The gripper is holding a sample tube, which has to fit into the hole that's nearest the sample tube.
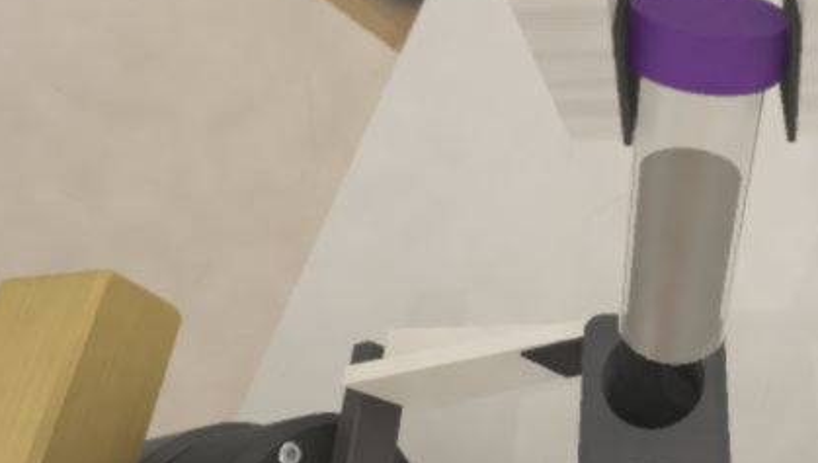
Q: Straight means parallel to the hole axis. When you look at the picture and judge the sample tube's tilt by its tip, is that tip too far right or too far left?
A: The tip is too far left.
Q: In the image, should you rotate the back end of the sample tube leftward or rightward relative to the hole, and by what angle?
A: Leftward, 8°
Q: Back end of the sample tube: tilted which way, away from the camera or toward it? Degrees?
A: Away from the camera, 28°
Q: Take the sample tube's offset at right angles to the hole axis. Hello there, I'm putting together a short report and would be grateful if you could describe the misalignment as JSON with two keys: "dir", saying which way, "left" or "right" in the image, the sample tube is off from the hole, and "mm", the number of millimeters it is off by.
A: {"dir": "right", "mm": 3}
